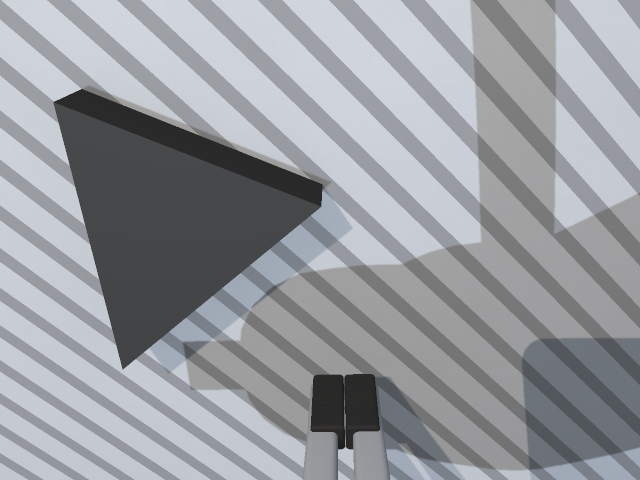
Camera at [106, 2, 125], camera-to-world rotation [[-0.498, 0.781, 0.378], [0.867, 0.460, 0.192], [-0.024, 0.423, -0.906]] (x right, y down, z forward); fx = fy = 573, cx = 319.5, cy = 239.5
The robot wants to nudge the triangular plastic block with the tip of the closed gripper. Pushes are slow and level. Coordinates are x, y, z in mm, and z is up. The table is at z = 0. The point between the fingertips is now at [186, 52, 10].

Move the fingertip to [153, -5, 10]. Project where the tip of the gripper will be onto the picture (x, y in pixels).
[191, 166]

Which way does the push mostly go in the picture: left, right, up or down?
up

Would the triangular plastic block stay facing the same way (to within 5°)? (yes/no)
no

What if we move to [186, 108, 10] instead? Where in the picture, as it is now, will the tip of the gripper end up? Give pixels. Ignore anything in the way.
[522, 470]

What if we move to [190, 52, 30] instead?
[335, 455]

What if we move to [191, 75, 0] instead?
[403, 410]

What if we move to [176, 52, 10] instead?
[365, 356]
